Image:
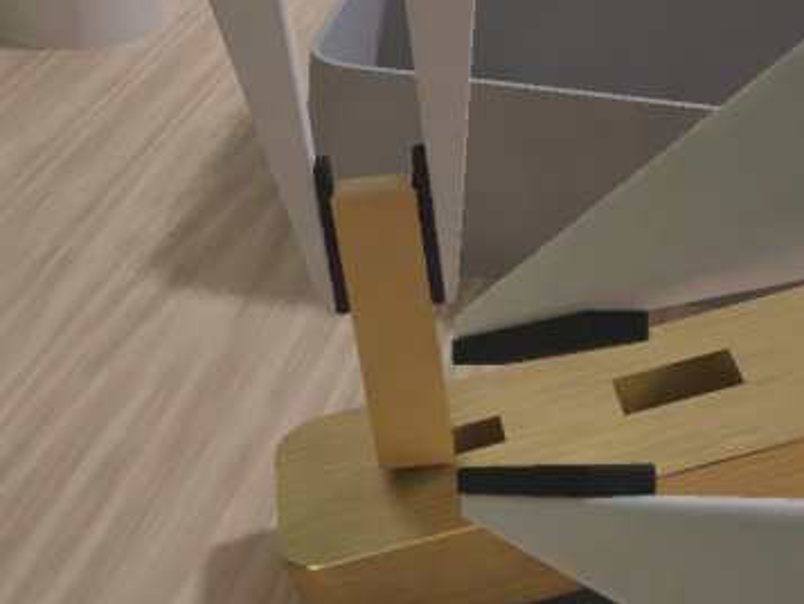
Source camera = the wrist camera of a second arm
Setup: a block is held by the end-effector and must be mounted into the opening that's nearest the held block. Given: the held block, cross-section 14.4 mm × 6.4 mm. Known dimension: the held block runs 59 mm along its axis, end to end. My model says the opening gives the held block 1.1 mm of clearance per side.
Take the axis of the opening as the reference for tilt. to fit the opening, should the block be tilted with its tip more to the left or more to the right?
right
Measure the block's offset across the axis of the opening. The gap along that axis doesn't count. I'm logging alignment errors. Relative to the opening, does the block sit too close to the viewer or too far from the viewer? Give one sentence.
It sits too close to the viewer.
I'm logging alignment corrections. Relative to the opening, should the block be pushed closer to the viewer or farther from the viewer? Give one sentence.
It should be pushed farther from the viewer.
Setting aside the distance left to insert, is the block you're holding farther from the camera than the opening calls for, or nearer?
Nearer
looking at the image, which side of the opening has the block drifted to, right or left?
left
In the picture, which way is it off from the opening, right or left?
left
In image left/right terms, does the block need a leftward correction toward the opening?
No
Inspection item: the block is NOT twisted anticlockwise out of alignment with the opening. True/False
True
